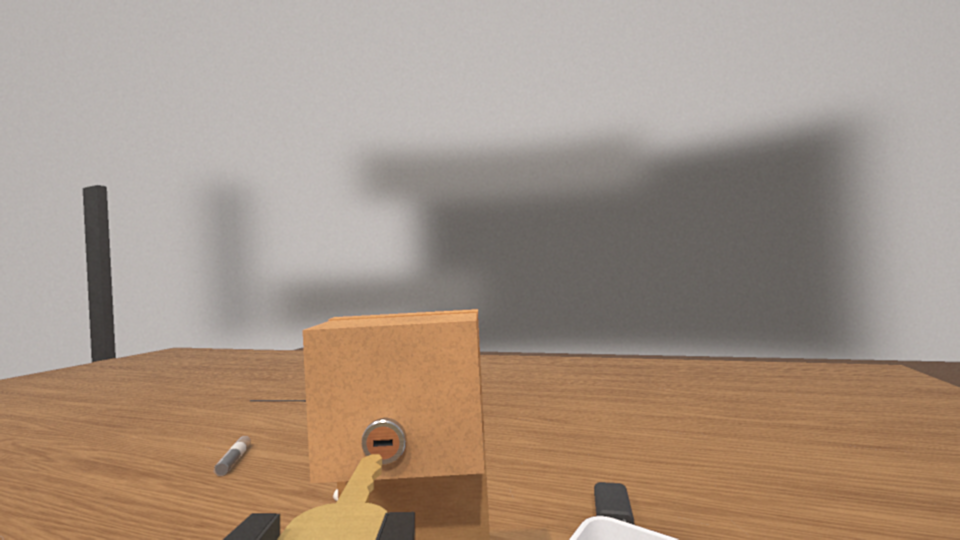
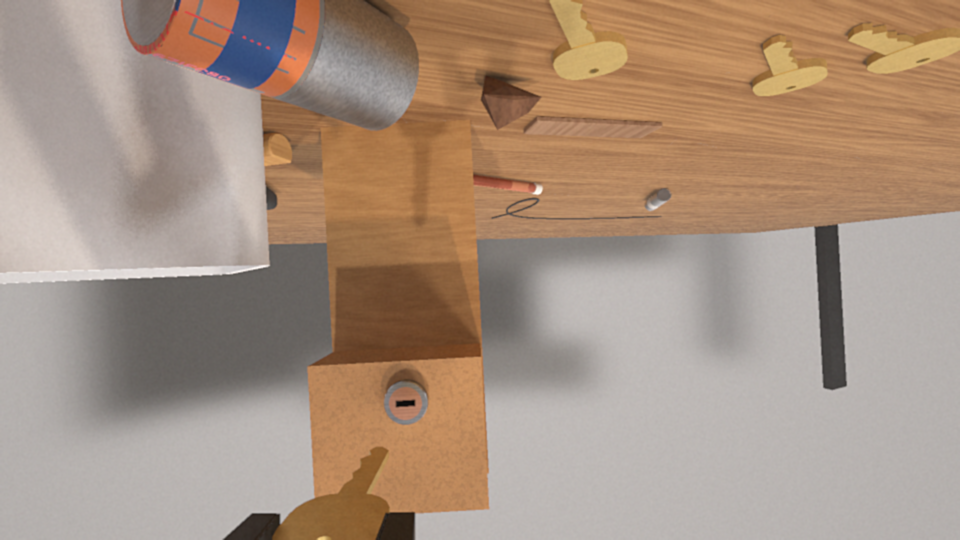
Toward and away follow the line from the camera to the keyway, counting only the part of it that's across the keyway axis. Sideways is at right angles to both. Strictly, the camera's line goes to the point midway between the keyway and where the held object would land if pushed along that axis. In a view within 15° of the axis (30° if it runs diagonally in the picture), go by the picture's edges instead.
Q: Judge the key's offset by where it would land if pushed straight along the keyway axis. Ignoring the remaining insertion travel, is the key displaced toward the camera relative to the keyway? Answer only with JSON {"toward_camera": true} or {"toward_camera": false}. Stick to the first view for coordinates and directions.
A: {"toward_camera": true}
